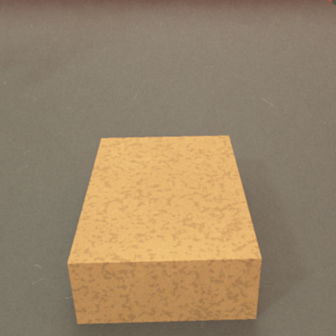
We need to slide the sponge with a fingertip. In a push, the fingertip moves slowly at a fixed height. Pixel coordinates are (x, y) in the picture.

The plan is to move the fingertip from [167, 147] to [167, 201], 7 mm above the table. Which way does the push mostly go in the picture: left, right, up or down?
down

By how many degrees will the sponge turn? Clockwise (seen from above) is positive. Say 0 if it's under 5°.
0
